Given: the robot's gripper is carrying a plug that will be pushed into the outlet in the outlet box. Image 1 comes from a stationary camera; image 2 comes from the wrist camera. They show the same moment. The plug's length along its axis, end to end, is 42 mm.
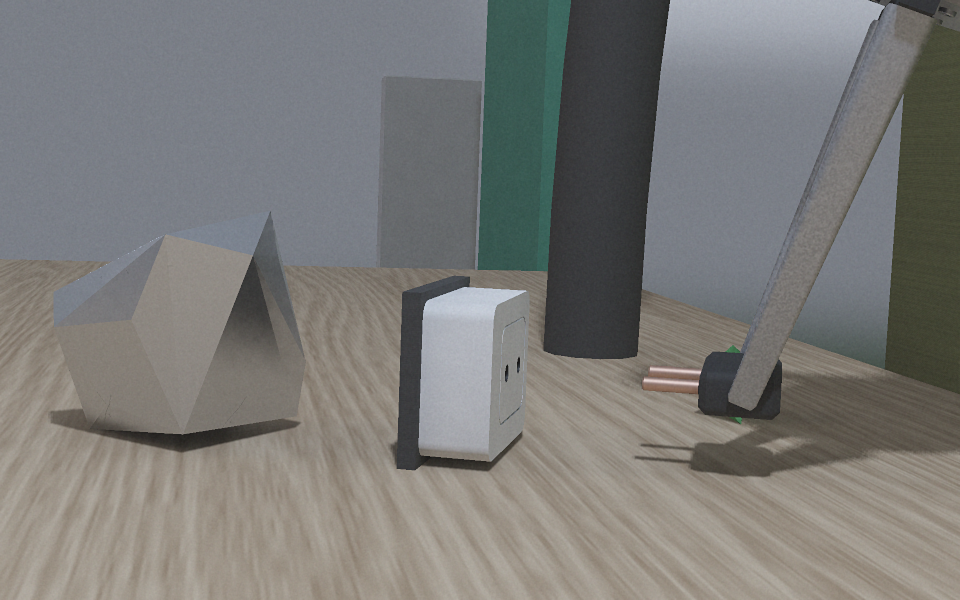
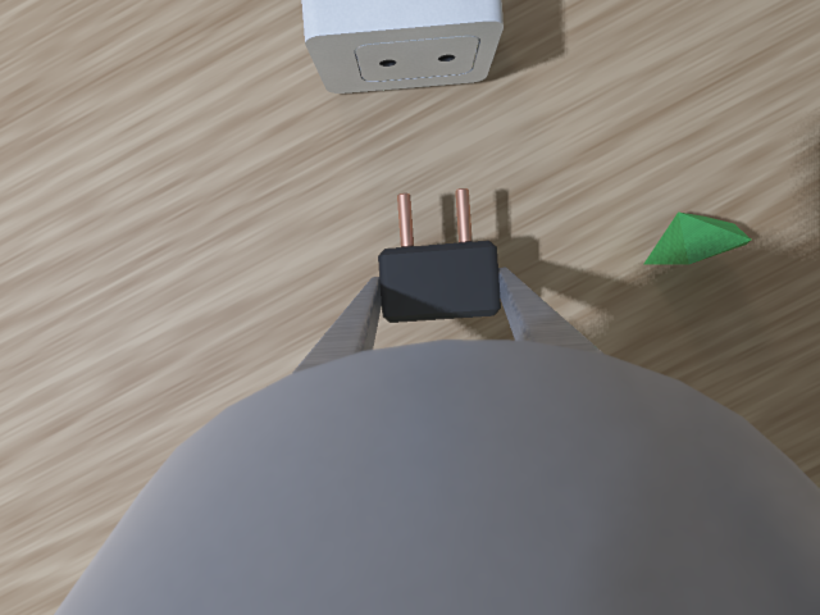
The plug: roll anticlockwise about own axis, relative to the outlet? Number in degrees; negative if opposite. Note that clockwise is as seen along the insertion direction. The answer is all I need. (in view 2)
2

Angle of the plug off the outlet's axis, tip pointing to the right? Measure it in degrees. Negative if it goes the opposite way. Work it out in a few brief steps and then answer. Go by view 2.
Tip at (432, 191)
30 mm back along its center line: (439, 283)
If it were straight, that would be at (439, 283)
The difference has a component of 0.0 px to the right
At about 3.06 px/mm, that's 0.0 / 3.06 = 0.0 mm
Its back end leans asin(0.0 / 30) = 0° that way
=> 0
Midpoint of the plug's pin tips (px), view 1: (645, 377)
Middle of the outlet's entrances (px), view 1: (512, 369)
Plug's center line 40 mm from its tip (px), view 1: (775, 386)
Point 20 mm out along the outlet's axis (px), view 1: (574, 373)
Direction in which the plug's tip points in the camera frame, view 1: [-0.97, -0.06, 0.22]
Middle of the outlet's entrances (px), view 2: (417, 60)
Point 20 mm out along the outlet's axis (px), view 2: (421, 123)
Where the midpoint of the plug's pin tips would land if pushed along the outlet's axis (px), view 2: (423, 60)
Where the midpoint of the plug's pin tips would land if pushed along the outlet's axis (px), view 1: (514, 367)
